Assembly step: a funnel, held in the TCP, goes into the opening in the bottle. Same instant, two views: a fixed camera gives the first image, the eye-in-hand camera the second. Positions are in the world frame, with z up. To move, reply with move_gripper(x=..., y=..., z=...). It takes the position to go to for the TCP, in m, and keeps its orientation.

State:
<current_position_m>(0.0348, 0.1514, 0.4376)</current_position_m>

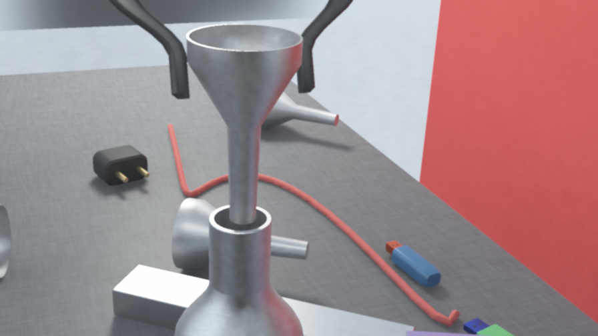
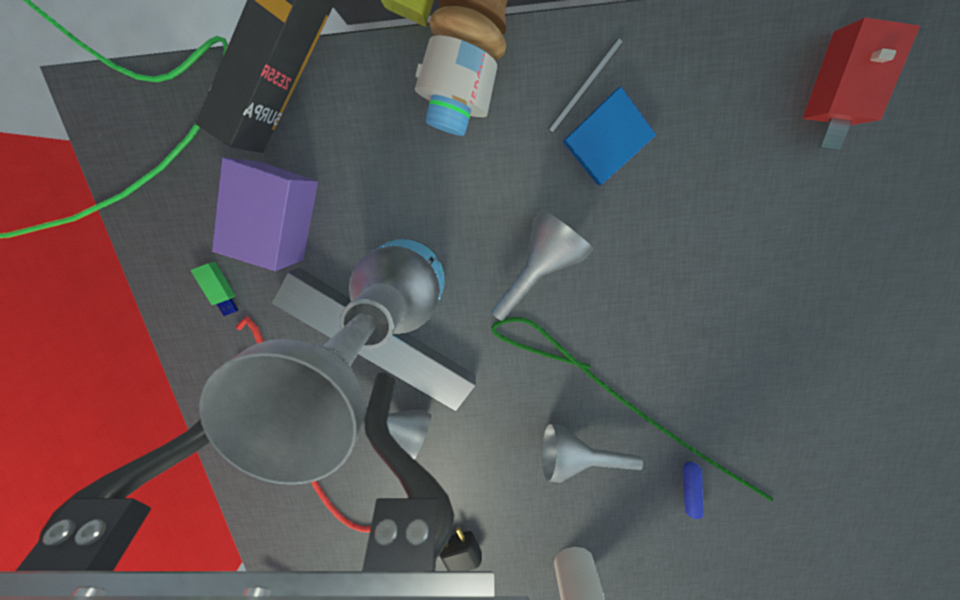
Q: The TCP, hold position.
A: move_gripper(x=0.0348, y=0.1514, z=0.4376)
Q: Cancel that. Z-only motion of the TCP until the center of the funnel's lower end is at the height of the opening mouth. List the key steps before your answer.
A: Now at (0.0348, 0.1514, 0.4376)
Move by (0.0000, 0.0000, -0.0002)
x: 0.0348 + 0.0000 = 0.0348
y: 0.1514 + 0.0000 = 0.1514
z: 0.4376 - 0.0002 = 0.4374
Answer: move_gripper(x=0.0348, y=0.1514, z=0.4374)
